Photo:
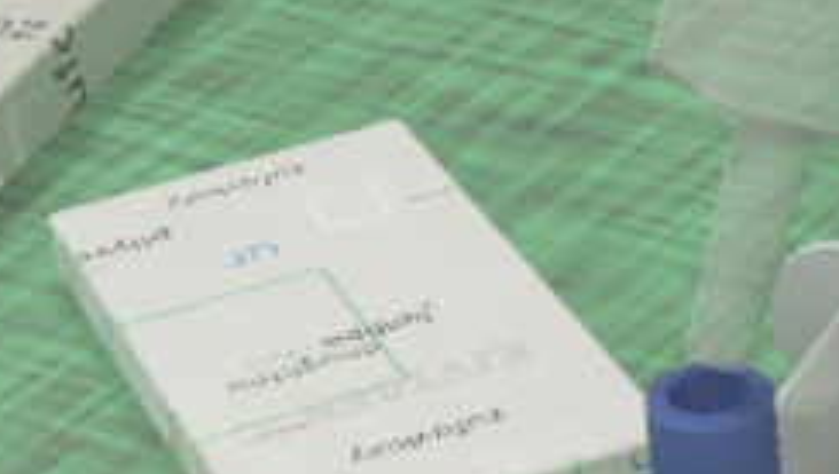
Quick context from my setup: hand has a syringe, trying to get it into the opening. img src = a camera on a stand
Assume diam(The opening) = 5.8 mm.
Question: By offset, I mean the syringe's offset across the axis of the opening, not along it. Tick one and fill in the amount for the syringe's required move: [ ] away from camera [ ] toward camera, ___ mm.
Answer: Away from camera, 1 mm
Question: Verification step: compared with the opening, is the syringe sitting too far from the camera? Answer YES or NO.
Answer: NO
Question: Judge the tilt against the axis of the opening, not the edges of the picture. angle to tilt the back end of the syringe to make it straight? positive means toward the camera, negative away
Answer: +12°
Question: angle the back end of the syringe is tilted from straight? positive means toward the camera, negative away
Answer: -12°
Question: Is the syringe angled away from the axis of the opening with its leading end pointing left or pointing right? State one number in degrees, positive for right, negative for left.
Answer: -19
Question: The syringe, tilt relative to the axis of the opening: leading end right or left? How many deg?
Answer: 19° left
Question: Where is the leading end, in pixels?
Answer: [717, 358]
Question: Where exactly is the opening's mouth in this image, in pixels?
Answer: [708, 392]
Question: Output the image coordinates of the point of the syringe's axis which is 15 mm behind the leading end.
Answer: [771, 145]
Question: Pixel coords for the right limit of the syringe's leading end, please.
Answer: [748, 365]
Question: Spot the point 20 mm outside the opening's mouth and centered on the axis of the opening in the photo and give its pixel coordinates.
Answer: [684, 127]
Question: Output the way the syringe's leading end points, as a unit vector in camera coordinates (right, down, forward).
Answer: [-0.23, 0.88, 0.41]
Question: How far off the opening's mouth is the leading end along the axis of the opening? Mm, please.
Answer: 3 mm
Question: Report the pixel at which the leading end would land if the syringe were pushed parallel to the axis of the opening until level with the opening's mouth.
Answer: [720, 397]
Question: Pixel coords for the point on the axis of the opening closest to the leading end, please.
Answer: [705, 353]
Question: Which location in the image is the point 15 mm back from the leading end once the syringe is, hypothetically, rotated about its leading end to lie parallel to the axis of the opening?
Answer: [699, 159]
